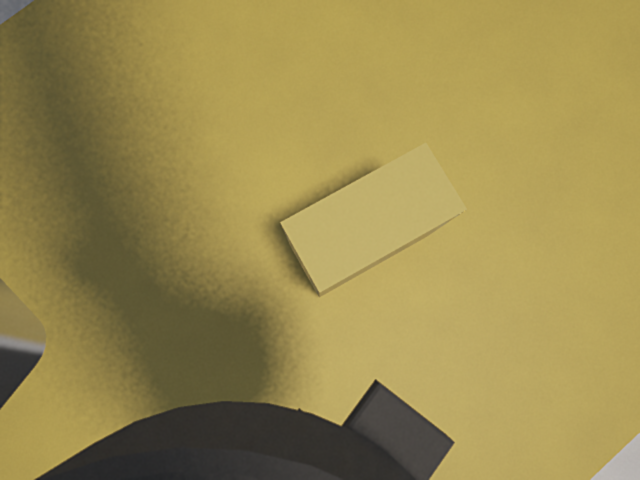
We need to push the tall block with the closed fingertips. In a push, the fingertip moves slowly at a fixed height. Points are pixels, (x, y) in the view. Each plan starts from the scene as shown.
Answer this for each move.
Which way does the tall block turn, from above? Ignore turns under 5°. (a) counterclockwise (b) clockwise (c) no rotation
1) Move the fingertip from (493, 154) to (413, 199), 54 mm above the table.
c
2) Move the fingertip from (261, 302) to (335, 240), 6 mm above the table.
b
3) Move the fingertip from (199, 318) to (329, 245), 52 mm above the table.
c
